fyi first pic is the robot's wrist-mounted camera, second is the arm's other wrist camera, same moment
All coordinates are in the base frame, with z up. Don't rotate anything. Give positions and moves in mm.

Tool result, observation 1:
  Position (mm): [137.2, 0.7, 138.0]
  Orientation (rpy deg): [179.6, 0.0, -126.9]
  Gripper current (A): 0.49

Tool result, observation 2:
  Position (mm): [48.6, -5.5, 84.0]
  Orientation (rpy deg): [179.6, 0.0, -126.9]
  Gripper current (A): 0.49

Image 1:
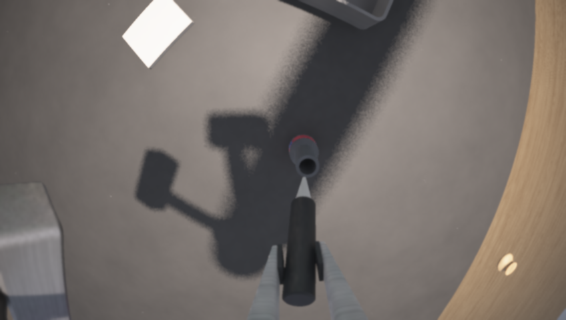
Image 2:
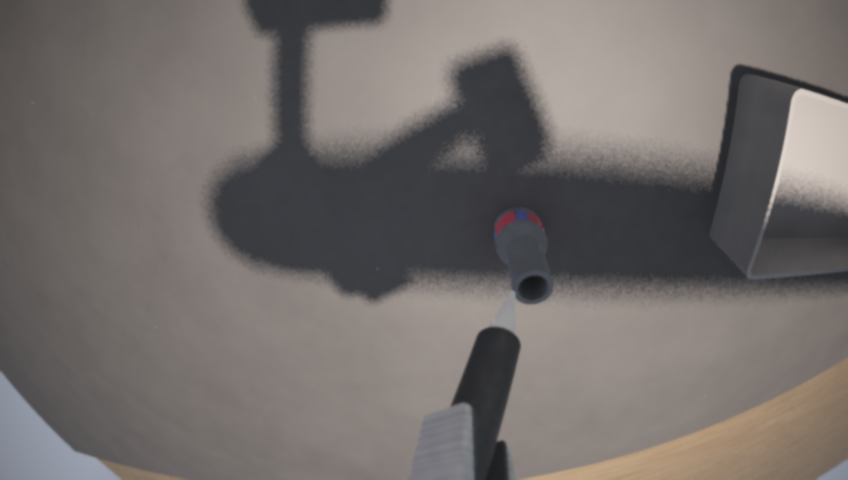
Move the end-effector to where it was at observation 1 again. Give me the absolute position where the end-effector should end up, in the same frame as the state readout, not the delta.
[137.2, 0.7, 138.0]
